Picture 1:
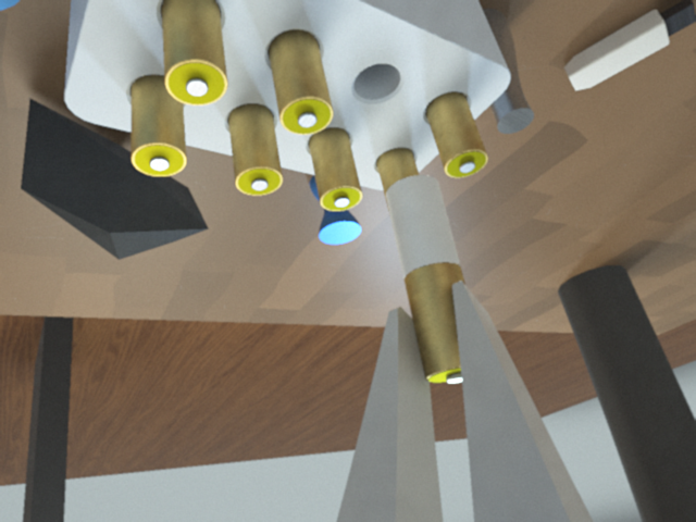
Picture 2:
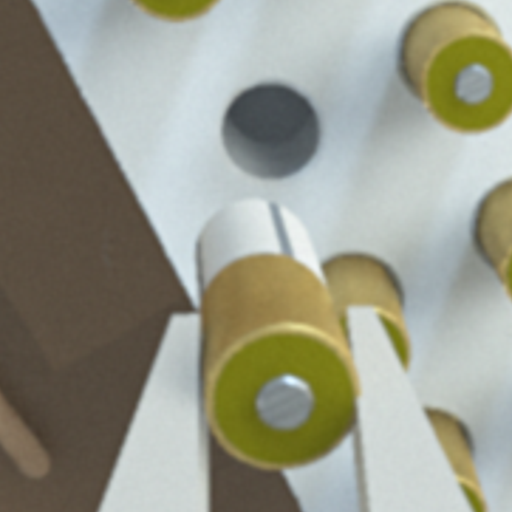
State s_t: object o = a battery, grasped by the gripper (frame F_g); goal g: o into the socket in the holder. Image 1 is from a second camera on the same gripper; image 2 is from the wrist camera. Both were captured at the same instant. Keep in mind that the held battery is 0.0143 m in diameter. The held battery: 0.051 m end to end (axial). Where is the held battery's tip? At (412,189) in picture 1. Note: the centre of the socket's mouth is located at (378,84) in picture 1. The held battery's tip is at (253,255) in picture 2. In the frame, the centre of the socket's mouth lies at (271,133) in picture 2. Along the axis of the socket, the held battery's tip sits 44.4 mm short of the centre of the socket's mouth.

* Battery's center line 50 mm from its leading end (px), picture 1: (456,374)
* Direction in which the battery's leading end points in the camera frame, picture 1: [-0.15, -0.90, 0.40]
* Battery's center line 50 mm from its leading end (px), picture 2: (284,399)
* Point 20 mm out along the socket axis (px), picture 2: (273,165)
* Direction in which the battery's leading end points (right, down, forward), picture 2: [-0.21, -0.32, 0.93]
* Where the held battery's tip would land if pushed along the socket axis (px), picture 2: (252,168)
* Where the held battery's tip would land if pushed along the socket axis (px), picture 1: (377,69)

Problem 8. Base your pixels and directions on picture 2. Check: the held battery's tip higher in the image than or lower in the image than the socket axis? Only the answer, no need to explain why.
Lower

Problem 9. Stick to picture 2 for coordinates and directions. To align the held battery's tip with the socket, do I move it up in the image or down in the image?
Up

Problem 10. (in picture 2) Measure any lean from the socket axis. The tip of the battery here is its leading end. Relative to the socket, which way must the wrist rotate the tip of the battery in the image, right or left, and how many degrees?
Right, 3 degrees

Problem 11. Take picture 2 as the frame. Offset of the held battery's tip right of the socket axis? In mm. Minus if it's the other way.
-3.2

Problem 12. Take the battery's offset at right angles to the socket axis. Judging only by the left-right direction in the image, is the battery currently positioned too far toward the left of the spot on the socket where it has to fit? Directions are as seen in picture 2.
Yes

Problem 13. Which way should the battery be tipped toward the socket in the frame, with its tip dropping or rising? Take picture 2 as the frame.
rising

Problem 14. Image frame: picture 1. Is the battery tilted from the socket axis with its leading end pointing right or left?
Right

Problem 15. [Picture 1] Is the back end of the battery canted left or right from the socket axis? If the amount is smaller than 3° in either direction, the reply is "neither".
neither

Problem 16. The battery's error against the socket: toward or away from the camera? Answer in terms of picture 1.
Toward
